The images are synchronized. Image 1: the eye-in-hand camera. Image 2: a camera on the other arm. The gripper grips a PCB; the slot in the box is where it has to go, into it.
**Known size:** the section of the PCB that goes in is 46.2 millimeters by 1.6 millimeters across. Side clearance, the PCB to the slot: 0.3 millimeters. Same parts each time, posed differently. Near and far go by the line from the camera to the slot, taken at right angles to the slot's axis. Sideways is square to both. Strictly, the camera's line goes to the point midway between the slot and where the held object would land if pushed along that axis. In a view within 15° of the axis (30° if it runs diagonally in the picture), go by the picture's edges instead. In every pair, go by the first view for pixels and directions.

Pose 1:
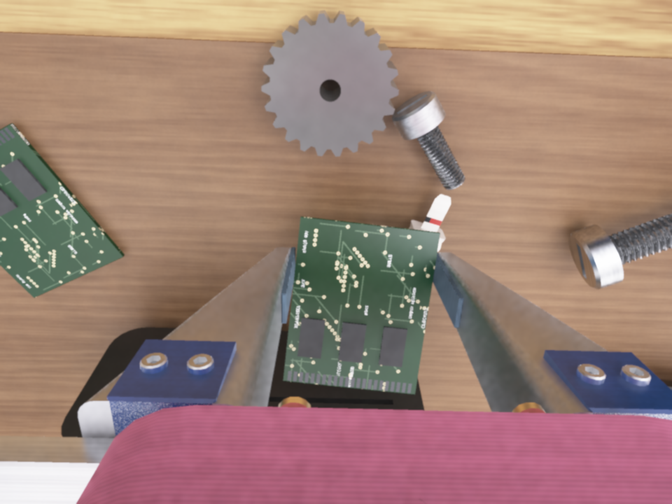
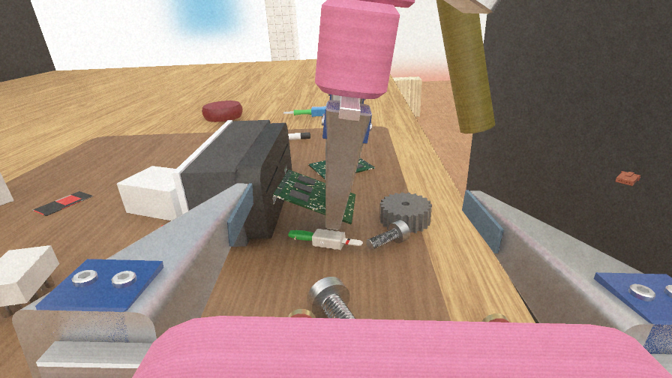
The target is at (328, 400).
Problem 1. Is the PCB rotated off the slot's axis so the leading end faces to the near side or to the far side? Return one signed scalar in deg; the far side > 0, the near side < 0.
-22
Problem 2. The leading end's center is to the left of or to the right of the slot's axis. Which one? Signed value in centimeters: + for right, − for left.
+0.7
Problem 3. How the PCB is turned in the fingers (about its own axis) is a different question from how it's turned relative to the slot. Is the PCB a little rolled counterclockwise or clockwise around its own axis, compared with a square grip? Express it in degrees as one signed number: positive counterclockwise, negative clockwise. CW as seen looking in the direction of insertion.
0
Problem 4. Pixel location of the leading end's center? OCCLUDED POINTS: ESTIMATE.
(349, 386)
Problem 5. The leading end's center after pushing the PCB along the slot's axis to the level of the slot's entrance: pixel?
(348, 402)
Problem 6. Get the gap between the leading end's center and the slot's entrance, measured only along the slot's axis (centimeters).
0.8 cm

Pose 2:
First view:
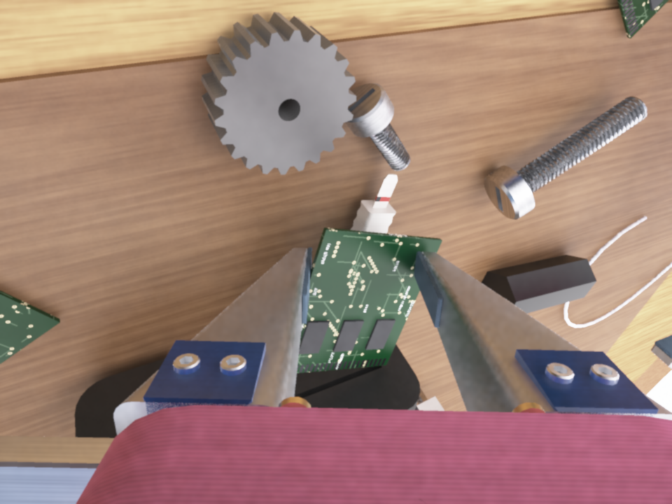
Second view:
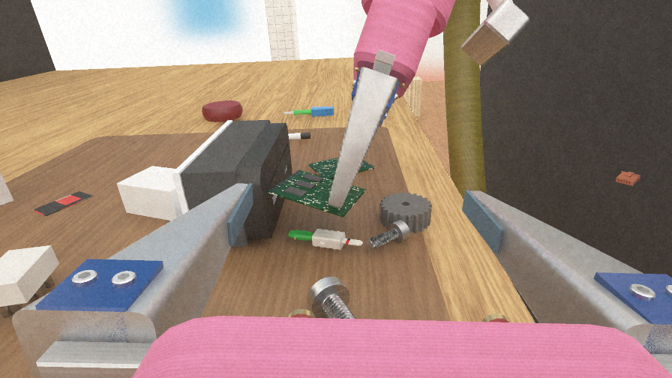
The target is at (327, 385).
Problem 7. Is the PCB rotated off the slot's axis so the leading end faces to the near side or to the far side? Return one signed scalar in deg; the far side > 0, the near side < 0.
-18
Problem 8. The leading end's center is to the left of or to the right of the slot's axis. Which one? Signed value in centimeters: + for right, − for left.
+0.3
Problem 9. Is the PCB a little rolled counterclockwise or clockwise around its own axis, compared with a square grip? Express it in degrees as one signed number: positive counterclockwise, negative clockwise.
+25
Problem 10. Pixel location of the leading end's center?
(335, 368)
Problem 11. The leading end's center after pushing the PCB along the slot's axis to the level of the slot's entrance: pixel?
(334, 382)
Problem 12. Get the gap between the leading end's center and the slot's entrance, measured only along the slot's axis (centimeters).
1.0 cm

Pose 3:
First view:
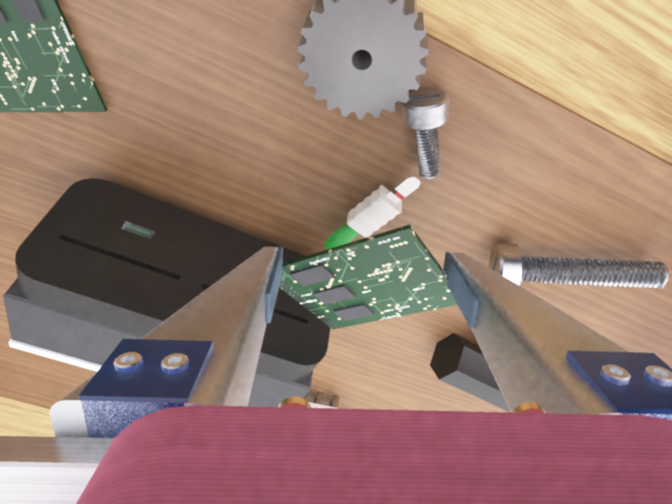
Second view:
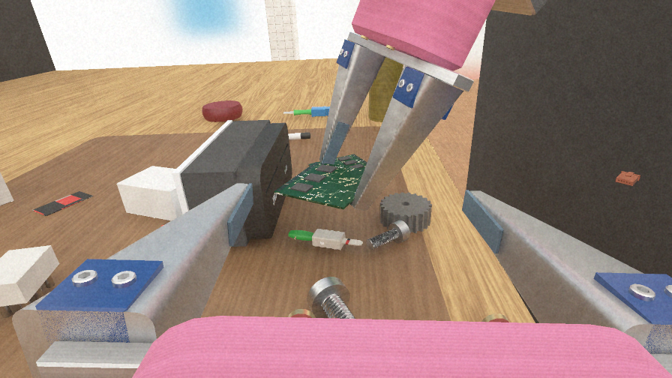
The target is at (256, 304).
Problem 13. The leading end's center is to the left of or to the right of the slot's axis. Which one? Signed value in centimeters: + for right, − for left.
+1.5
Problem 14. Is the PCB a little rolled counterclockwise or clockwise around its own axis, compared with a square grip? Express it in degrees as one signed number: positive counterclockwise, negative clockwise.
-9
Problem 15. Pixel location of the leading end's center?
(300, 302)
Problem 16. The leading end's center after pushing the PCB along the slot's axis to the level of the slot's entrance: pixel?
(282, 327)
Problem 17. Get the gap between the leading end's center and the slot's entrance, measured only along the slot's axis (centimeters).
2.1 cm

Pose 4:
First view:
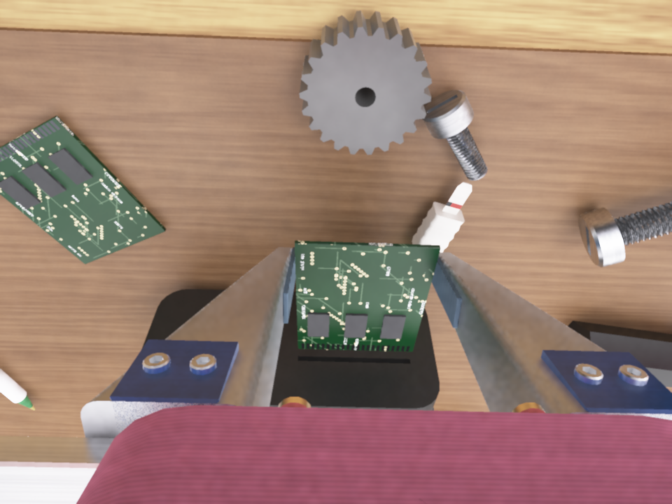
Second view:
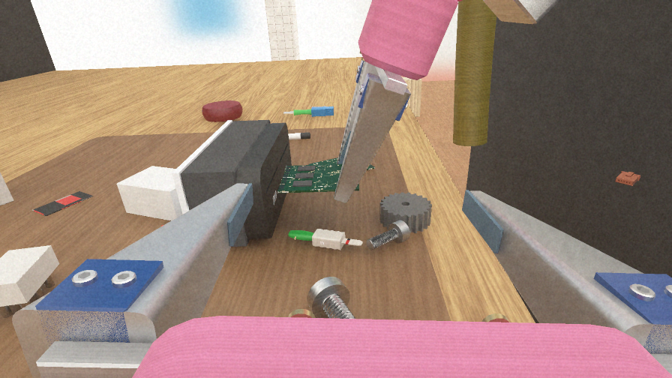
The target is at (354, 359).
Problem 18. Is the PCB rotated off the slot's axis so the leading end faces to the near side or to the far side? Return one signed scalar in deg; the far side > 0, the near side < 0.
0
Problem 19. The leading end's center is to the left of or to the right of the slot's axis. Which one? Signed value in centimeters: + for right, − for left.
0.0
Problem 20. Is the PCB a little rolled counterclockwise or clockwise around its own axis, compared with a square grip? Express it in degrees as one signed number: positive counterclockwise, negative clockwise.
0
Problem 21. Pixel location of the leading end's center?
(355, 348)
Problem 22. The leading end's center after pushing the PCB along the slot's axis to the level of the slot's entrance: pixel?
(354, 359)
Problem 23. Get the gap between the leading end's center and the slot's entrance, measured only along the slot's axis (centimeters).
0.8 cm
